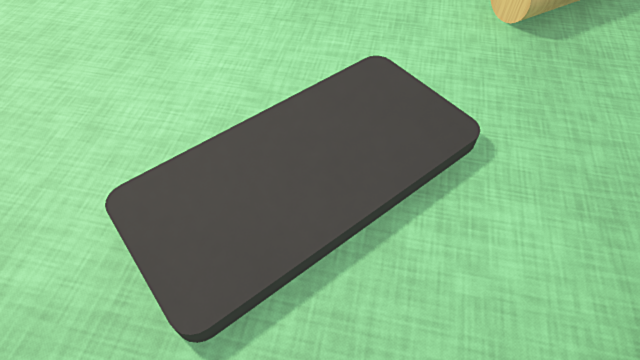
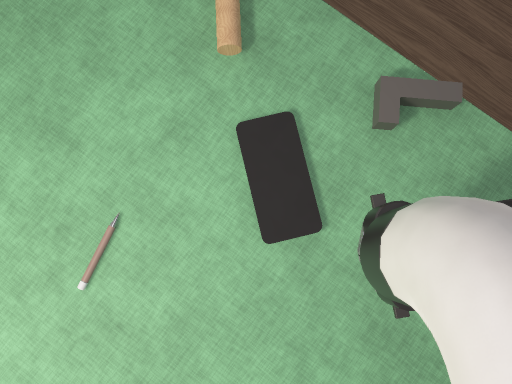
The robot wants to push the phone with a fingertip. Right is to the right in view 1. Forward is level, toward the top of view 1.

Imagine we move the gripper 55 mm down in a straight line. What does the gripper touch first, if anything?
Nothing
